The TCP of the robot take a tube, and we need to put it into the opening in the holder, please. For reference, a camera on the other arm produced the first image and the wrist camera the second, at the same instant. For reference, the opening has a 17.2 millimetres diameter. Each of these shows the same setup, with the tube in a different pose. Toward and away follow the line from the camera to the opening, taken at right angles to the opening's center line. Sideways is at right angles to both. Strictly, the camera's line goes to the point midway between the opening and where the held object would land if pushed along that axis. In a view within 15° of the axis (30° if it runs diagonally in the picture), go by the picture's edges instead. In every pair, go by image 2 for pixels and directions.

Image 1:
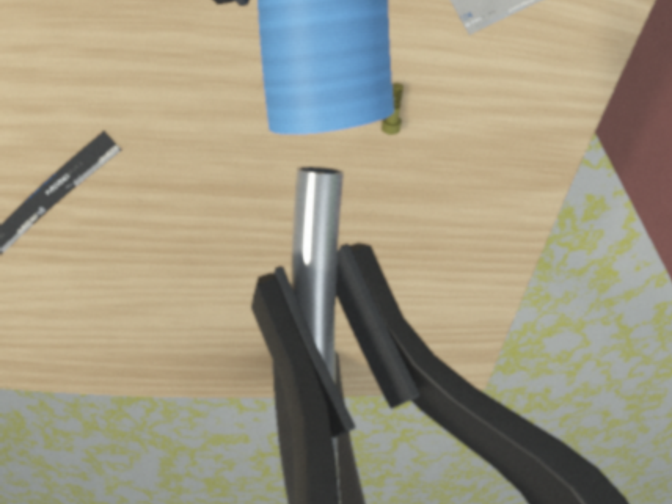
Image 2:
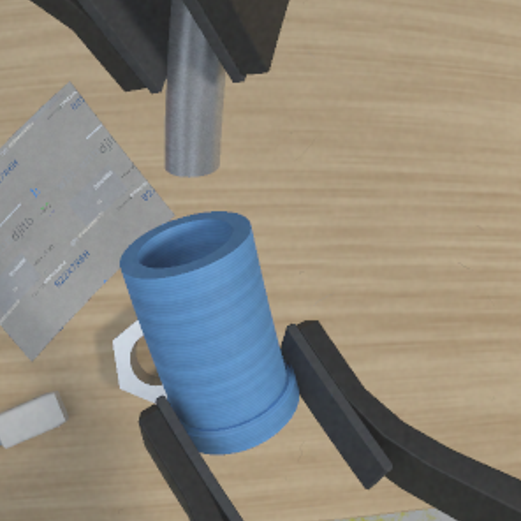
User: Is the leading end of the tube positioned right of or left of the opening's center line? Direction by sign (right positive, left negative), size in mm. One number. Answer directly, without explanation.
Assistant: 4.4
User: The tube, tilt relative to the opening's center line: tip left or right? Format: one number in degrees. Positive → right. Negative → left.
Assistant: -12
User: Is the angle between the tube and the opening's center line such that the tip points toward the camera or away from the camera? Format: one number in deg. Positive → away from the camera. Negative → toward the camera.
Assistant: 9

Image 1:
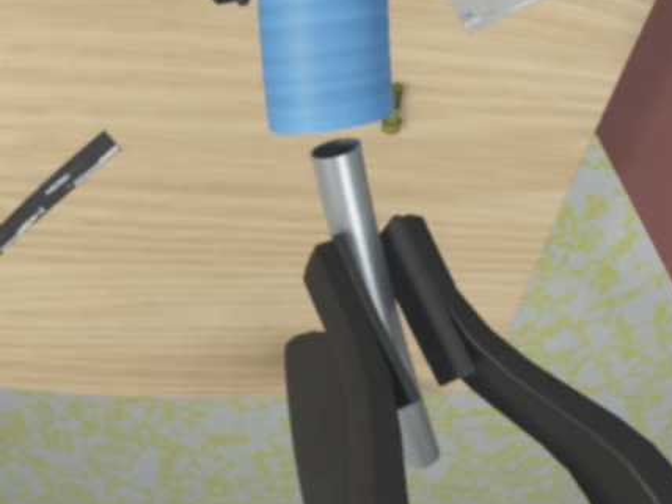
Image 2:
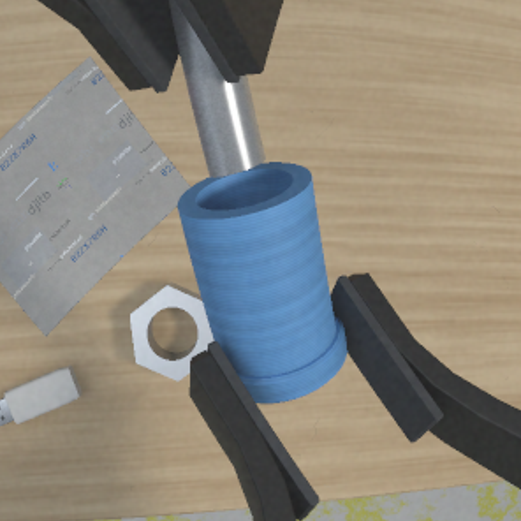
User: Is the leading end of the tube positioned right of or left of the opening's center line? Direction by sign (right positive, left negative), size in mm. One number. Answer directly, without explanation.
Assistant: -0.4
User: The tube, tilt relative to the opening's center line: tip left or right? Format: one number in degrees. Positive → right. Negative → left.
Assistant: 4
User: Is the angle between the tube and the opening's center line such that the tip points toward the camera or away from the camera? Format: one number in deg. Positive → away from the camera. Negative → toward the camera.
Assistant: -7

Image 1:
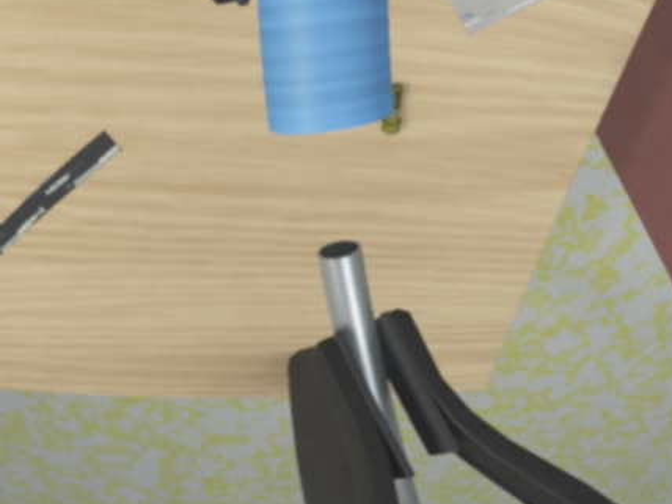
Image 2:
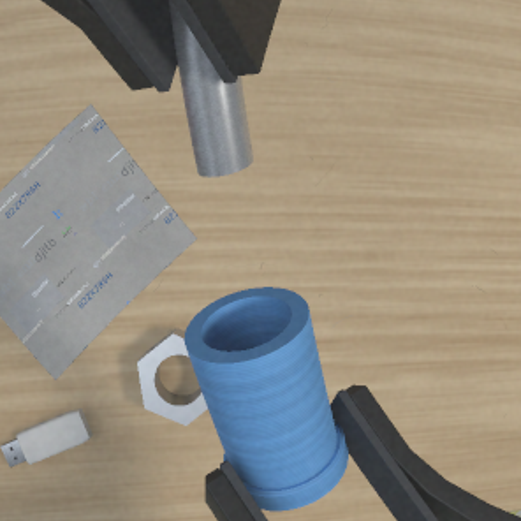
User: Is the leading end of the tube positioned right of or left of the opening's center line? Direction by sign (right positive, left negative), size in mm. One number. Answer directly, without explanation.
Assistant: 2.6
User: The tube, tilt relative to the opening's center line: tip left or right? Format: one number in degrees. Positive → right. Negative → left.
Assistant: 0
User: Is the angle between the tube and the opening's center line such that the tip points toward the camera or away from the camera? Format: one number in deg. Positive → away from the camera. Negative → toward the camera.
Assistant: 0
